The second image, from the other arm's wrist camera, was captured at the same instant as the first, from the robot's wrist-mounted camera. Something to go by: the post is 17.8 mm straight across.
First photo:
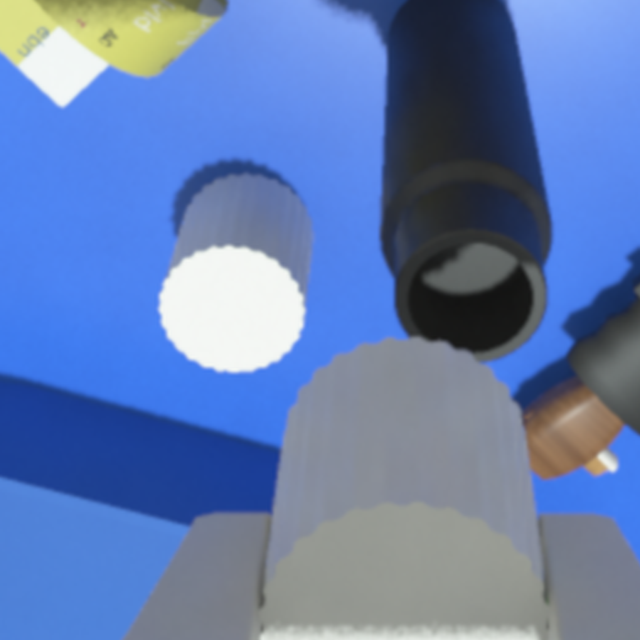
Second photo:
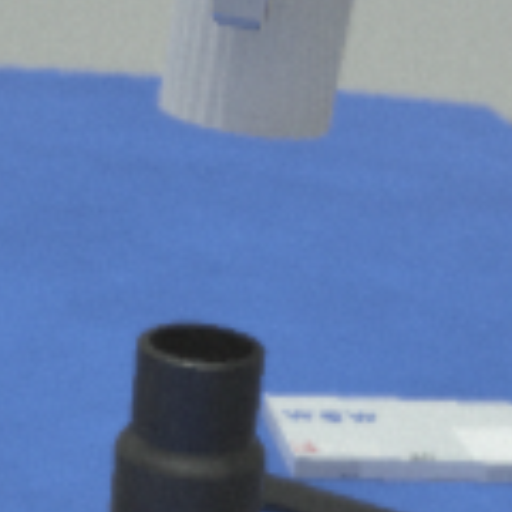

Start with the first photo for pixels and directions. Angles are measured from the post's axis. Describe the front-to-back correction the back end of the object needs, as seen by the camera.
Leaning away from the camera

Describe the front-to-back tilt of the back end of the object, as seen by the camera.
Leaning toward the camera

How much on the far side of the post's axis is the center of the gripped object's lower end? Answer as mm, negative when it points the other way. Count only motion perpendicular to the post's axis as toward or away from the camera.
-1.8
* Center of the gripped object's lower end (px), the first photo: [404, 444]
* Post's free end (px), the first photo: [470, 299]
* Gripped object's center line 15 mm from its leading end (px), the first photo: [404, 536]
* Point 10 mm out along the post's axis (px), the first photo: [474, 345]
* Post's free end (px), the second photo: [201, 343]
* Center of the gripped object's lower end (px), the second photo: [243, 116]
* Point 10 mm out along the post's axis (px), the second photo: [208, 273]
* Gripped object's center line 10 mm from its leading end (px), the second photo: [256, 45]
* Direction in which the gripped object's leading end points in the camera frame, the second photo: [-0.16, 0.87, 0.46]
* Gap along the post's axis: 30.5 mm
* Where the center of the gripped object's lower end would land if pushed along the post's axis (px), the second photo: [221, 328]
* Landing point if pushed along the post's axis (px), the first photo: [405, 288]

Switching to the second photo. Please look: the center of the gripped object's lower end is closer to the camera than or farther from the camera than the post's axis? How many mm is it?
7.2 mm farther

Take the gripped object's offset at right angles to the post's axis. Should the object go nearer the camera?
Yes

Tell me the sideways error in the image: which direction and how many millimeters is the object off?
Right, 2.5 mm
